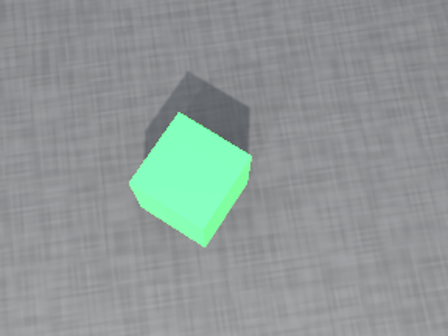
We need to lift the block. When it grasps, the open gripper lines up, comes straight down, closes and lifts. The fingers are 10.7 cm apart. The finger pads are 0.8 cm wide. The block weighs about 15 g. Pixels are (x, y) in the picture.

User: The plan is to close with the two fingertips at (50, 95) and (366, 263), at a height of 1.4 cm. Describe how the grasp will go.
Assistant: It's held firmly, and lifts cleanly.
